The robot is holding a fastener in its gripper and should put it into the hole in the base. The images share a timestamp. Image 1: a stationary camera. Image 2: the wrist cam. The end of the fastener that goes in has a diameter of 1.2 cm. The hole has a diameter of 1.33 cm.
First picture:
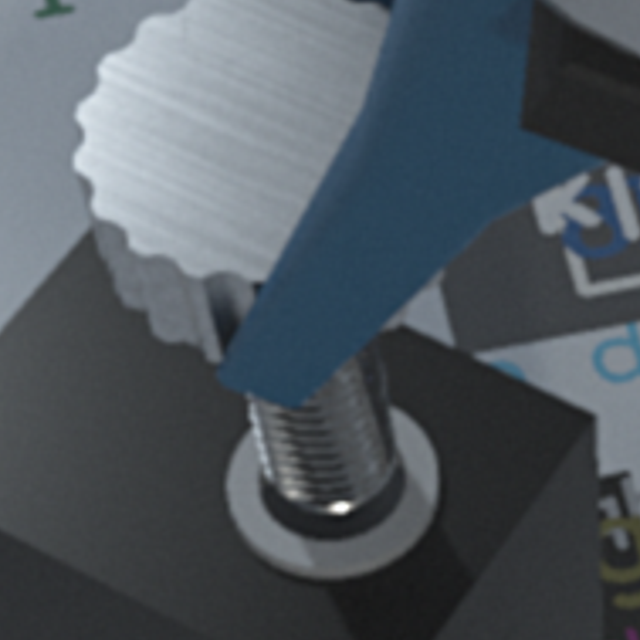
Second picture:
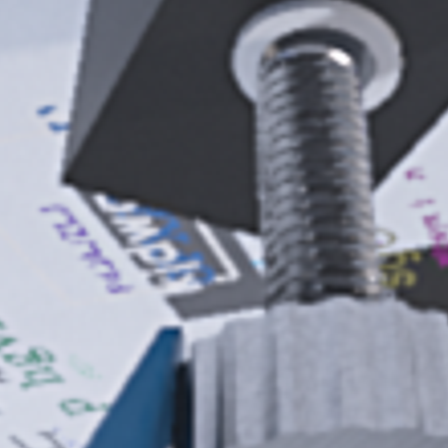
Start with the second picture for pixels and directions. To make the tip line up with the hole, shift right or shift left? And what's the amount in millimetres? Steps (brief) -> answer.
Tip at (308,78), hole at (318,67)
Gap along the axis ≈ 1.7 mm
Pushed straight in, it lands at (308,67)
Its miss has a component of 9.5 px left
Scale that way ≈ 8.85 px/mm
Offset = 9.5 / 8.85 = 1.1 mm
Answer: right, 1.1 mm
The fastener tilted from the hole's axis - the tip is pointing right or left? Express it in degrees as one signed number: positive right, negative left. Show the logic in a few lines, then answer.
Tip at (308,78)
30 mm back along its center line: (324,312)
If it were straight, that would be at (307,310)
The difference has a component of 17.0 px right
At about 10.32 px/mm, that's 17.0 / 10.32 = 1.6 mm
Its tail end leans asin(1.6 / 30) = 3° that way, so its tip points left
Answer: -3
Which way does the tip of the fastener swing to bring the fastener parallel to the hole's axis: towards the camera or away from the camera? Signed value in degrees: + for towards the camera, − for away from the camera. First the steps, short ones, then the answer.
If it were straight, the fastener would be seen about 48° from end-on
It's seen about 49° from end-on
Its tail end leans 49 - 48 = 1° away from the camera, so its tip points towards the camera
Answer: -1
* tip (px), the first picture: (332,459)
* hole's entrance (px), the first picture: (332,479)
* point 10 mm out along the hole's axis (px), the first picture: (322,414)
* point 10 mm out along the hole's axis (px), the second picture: (318,136)
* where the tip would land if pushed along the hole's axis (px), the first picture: (333,469)
